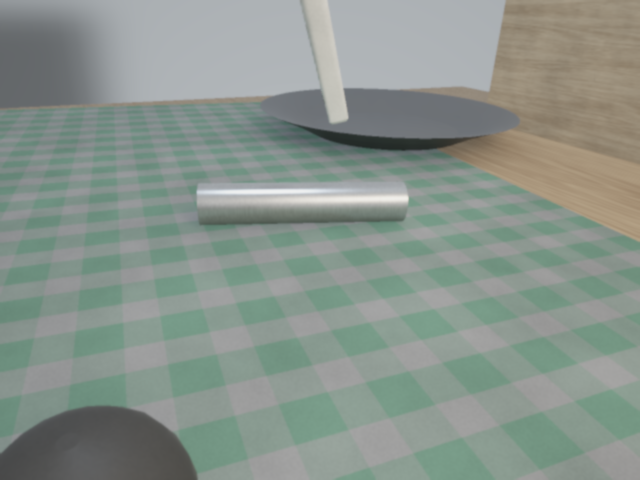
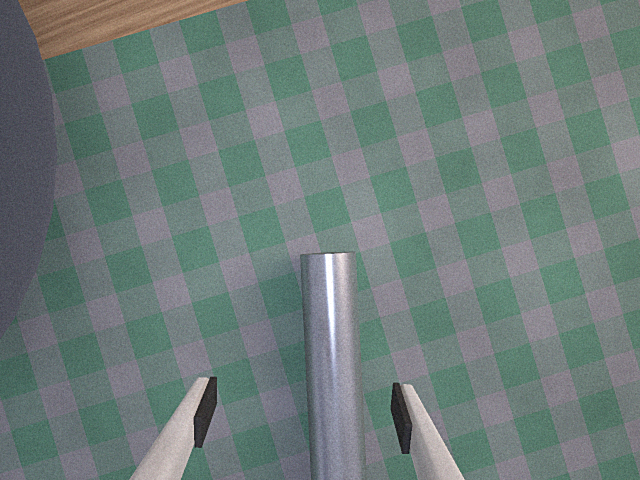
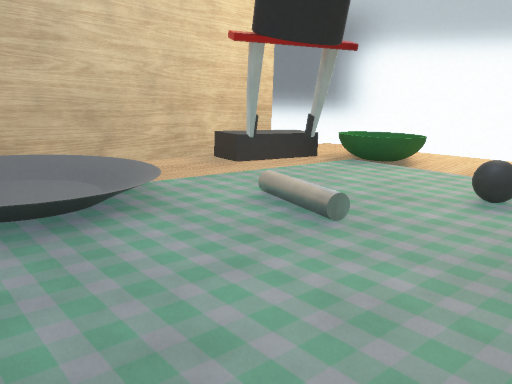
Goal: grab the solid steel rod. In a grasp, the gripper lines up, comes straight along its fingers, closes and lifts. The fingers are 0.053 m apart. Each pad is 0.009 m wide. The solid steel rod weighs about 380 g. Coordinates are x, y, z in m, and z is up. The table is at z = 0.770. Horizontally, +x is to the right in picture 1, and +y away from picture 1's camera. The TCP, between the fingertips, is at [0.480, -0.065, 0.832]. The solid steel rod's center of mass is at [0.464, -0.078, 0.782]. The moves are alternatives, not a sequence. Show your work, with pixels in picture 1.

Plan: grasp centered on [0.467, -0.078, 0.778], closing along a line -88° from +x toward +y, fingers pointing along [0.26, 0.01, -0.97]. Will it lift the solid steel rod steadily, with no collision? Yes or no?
Open fingertips: [307, 193] and [309, 228]
Their height above the table: 0.008 m
Way in: clear.
The fingers overlap it by 0.017 m from their tips.
Width at the pads: 0.023 m
Once gripped, the pads press on it about 5° from head-on.
Weight: about 380 g
Center of mass: [303, 202]
The pads can hold that.
Answer: Yes

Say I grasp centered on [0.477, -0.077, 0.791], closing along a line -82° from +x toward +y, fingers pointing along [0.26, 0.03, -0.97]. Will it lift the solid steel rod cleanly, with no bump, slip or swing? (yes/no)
Open fingertips: [320, 172] and [333, 204]
Their height above the table: 0.021 m
Way in: clear.
The fingers overlap it by 0.003 m from their tips.
They meet a corner or a slope.
That's too steep for friction to hold.
Answer: no
